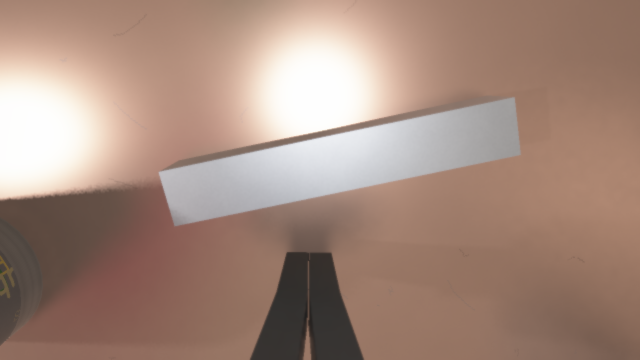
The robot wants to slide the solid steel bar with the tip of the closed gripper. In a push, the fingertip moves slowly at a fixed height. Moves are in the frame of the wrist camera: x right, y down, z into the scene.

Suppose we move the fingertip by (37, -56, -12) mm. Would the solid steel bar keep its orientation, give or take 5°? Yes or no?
No
